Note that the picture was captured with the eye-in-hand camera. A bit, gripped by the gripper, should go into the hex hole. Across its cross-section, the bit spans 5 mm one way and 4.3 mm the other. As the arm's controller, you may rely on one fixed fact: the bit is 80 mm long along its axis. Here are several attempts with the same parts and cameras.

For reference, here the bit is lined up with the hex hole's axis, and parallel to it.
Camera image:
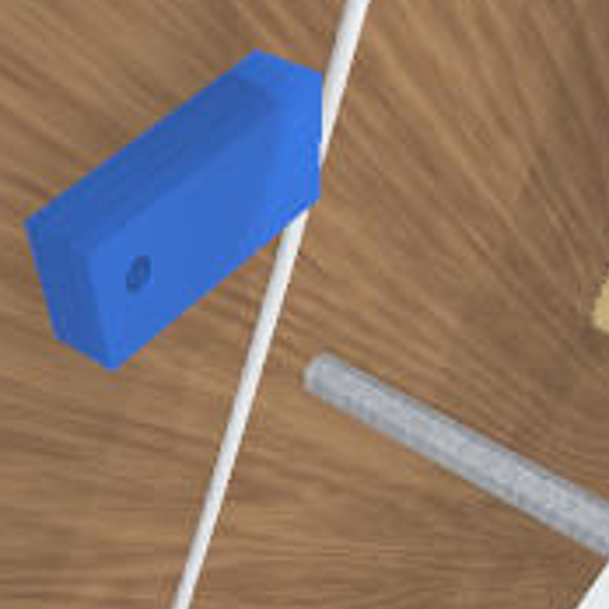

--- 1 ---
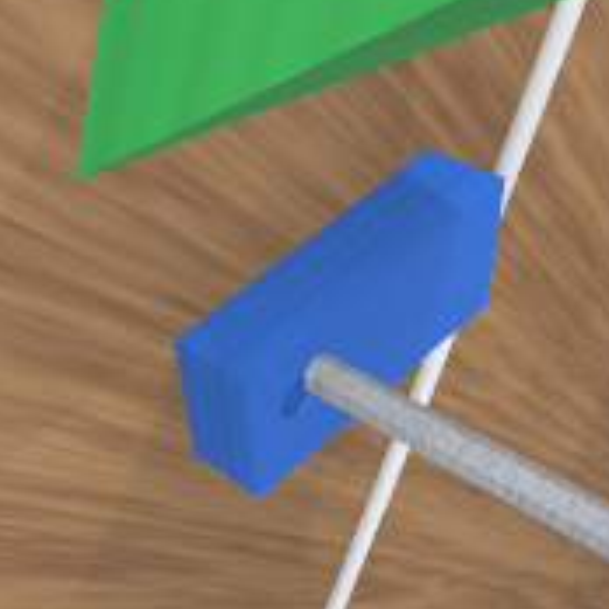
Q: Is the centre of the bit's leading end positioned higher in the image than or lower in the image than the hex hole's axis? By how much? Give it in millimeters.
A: 3.9 mm higher
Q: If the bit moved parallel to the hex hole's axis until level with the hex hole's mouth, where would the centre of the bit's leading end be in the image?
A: (311, 368)

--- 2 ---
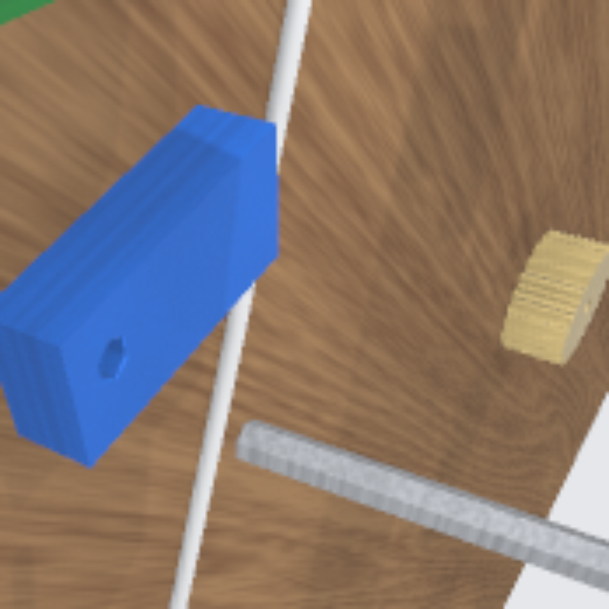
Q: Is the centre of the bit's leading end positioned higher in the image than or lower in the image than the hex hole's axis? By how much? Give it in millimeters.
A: 2.7 mm lower
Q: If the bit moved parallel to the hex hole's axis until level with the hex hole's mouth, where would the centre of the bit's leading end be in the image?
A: (106, 381)

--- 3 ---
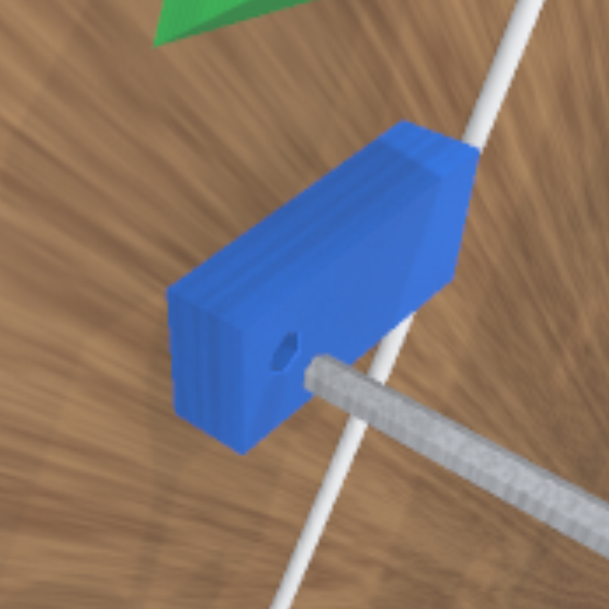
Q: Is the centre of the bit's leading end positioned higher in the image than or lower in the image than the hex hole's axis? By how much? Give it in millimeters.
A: 0.2 mm lower
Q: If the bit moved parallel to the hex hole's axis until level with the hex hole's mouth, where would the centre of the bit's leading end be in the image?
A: (285, 354)

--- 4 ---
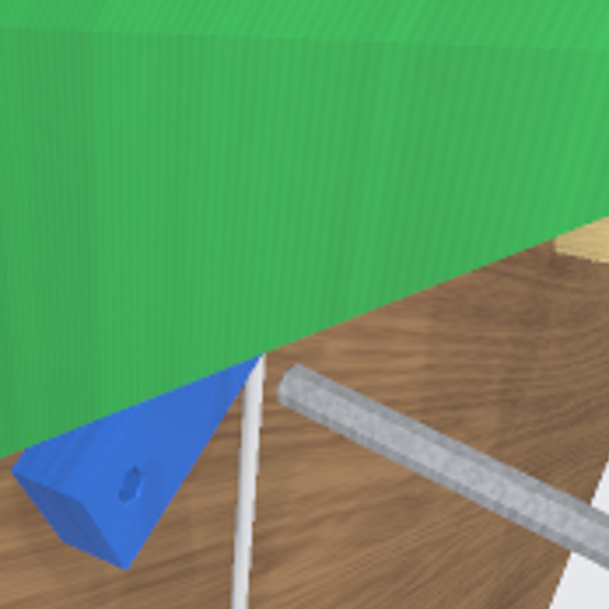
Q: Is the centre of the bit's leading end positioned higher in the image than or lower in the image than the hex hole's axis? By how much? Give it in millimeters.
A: 18.9 mm higher
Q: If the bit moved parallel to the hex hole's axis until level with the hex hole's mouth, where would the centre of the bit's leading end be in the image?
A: (142, 337)

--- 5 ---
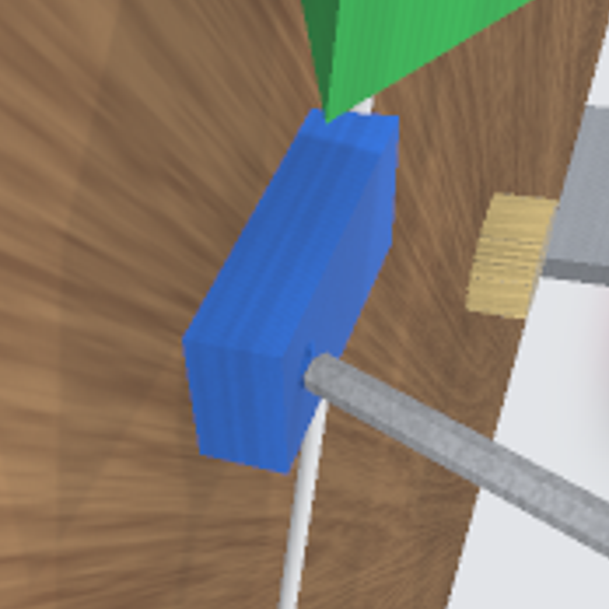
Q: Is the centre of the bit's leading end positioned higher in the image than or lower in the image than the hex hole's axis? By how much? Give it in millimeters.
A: 0.5 mm lower
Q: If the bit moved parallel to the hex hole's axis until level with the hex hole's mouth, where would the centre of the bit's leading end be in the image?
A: (303, 367)

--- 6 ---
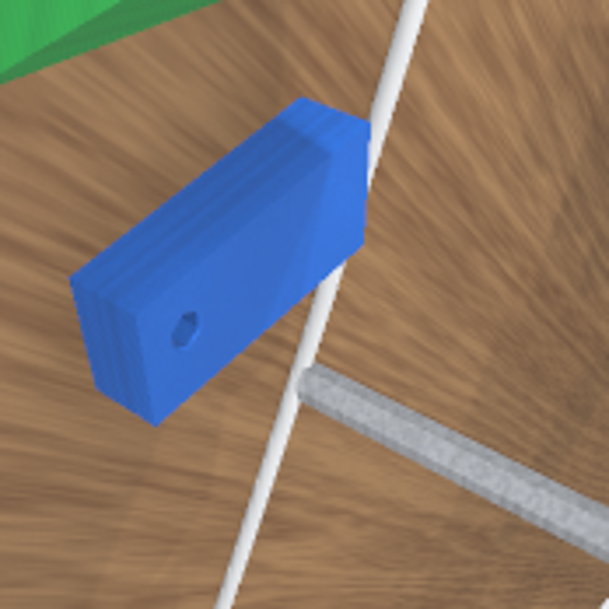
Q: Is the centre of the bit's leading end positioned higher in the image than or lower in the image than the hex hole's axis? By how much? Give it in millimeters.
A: 1.8 mm higher
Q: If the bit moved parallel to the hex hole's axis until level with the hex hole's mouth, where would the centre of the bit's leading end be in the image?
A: (187, 315)

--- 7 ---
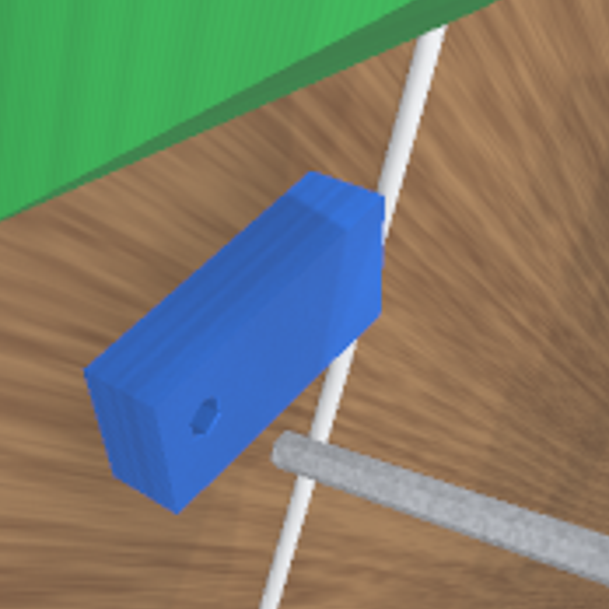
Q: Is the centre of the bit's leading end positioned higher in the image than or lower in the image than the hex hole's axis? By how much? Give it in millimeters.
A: 0.9 mm higher
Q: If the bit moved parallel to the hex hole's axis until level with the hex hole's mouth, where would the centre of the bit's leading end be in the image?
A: (218, 415)
